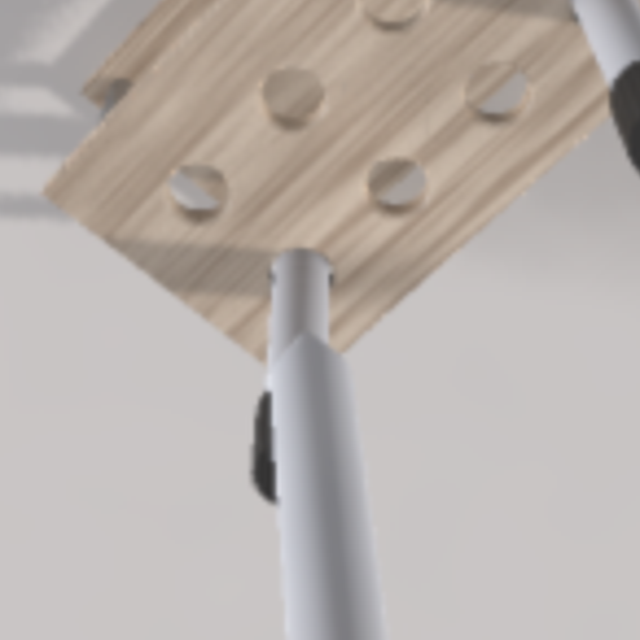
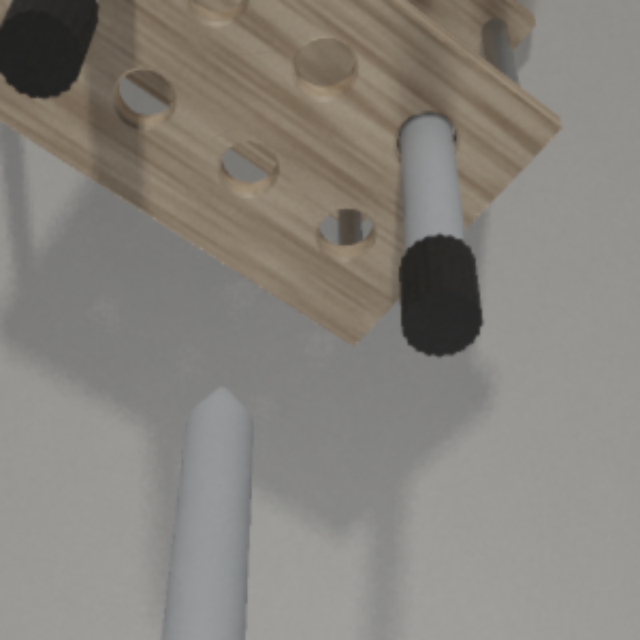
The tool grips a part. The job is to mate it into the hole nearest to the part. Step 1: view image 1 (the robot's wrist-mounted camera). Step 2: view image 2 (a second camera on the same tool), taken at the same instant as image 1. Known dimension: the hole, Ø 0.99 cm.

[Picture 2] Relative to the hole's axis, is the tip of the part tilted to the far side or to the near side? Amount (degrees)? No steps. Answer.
far side, 4°
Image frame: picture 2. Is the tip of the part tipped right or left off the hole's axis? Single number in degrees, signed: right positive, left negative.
-1
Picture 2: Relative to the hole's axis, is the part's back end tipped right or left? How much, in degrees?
right, 1°
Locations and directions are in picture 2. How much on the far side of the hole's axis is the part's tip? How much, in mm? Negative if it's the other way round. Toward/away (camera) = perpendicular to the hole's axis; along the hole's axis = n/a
-3.5
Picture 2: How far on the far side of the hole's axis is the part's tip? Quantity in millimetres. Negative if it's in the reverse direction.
-3.5
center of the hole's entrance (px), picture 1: (292, 99)
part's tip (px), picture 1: (307, 339)
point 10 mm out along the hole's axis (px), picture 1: (290, 124)
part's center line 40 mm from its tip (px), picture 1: (331, 576)
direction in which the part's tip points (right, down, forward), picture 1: [-0.05, -0.64, 0.77]
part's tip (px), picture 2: (222, 394)
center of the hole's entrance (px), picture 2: (248, 169)
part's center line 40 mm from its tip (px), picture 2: (207, 589)
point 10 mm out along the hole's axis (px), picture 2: (244, 197)
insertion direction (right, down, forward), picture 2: [0.11, -0.70, 0.70]
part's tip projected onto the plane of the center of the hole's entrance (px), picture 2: (252, 151)
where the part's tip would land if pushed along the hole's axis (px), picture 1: (314, 106)
